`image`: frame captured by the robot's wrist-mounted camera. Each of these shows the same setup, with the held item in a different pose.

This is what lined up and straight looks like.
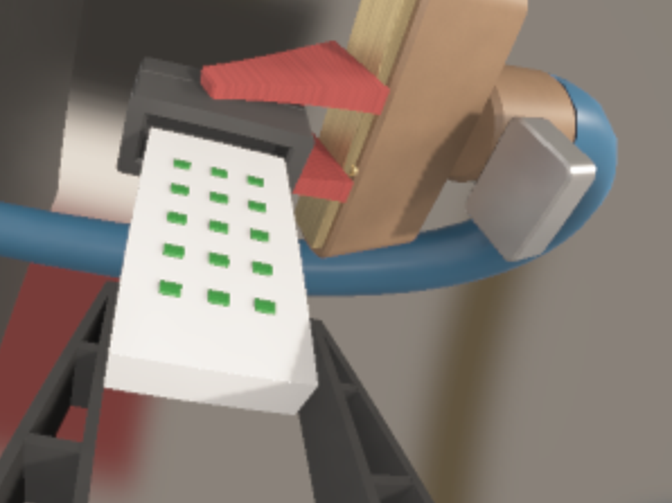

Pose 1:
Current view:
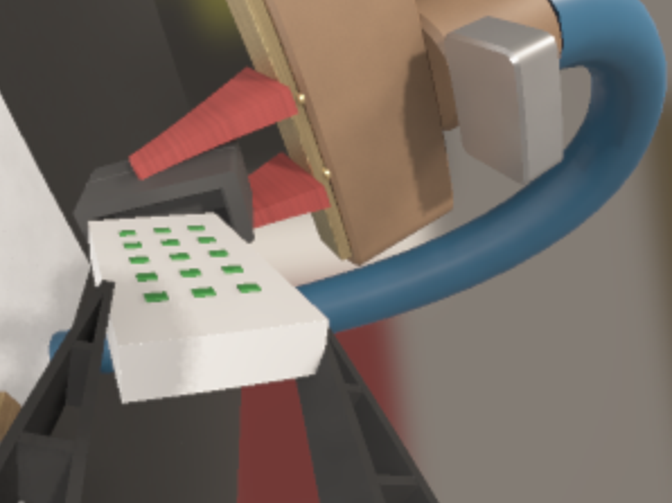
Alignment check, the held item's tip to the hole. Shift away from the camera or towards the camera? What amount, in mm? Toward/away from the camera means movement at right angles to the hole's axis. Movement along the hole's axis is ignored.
1 mm away
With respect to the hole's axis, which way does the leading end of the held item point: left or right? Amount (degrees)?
14 degrees left
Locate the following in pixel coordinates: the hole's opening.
[163, 225]
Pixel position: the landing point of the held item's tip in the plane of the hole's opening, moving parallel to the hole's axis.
[156, 221]

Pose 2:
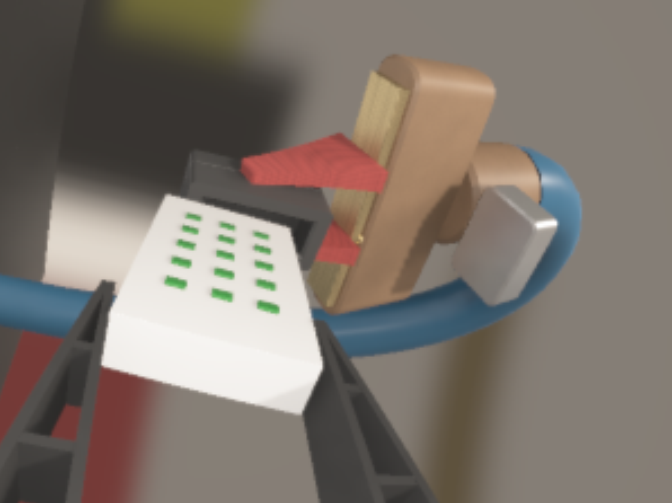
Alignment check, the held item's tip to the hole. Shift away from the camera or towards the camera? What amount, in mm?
20 mm away
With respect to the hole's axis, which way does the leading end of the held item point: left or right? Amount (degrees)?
3 degrees right
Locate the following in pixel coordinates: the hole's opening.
[254, 228]
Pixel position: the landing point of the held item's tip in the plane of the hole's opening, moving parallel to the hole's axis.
[220, 190]

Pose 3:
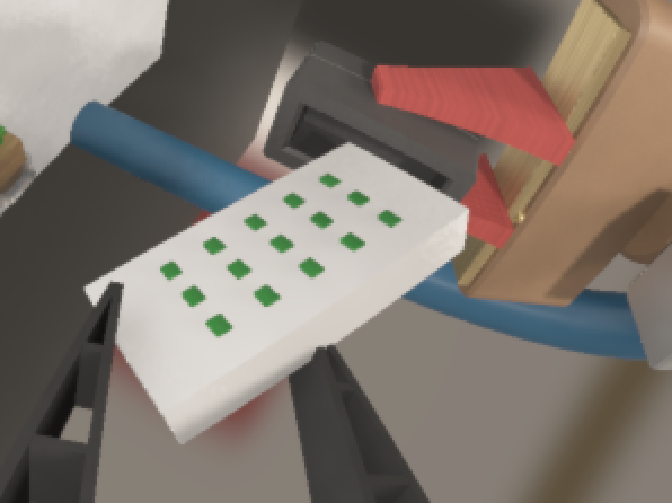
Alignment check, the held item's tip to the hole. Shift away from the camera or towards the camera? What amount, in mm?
4 mm away
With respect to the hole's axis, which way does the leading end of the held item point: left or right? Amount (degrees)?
32 degrees right
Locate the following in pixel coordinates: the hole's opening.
[365, 163]
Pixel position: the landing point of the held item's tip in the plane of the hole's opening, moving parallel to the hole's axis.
[411, 166]

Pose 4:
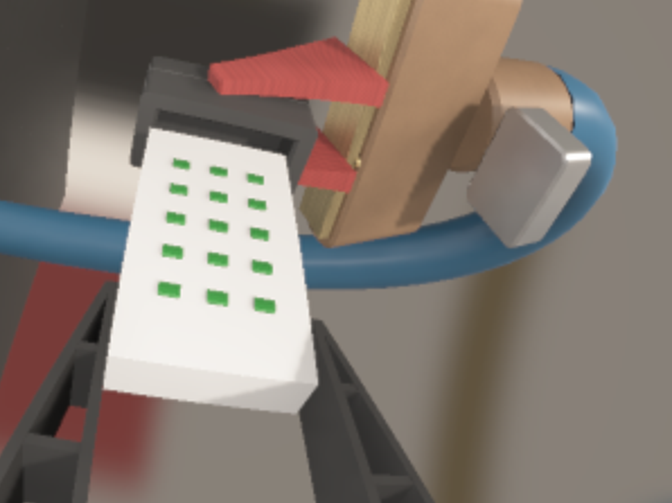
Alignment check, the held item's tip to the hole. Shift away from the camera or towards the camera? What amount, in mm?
3 mm away
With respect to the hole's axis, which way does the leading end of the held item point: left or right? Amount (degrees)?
0 degrees
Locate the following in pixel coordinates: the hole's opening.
[222, 147]
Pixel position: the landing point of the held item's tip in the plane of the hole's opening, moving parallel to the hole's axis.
[214, 139]

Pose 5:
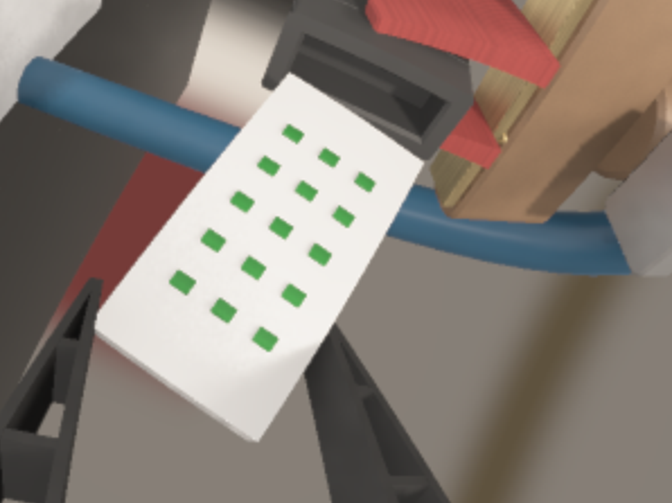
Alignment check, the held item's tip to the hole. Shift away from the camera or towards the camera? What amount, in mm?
1 mm towards
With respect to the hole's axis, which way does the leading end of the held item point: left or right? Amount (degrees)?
18 degrees right
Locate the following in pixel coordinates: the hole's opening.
[366, 90]
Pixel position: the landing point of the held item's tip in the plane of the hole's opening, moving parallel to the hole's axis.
[356, 92]

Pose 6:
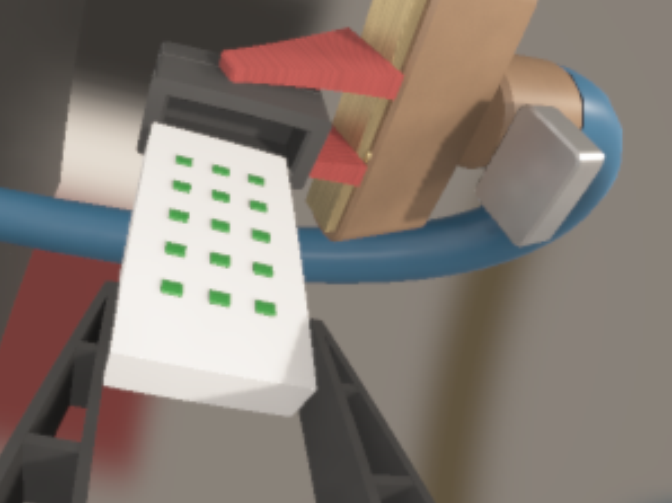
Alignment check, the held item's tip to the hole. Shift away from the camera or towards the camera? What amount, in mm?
2 mm towards
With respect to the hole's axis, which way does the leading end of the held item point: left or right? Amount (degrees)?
0 degrees
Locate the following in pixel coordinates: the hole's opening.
[232, 136]
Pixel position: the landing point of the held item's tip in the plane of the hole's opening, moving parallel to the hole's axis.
[214, 140]

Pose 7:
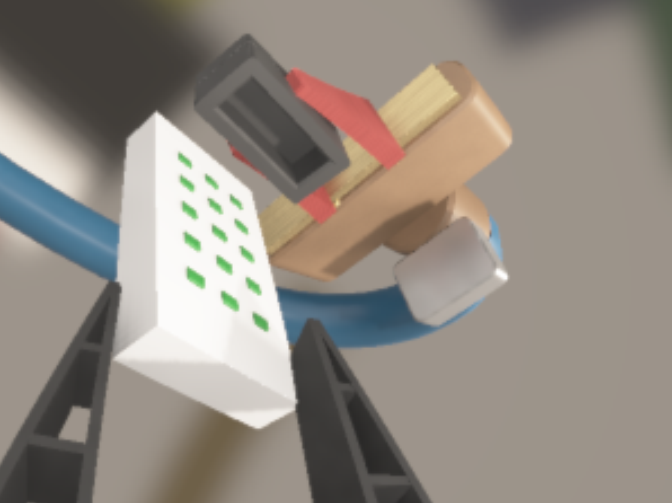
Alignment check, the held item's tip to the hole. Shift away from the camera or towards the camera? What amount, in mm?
8 mm away
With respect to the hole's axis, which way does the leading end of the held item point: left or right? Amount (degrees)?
5 degrees left
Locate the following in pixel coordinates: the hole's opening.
[276, 136]
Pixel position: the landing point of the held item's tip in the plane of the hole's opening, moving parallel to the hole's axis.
[194, 124]
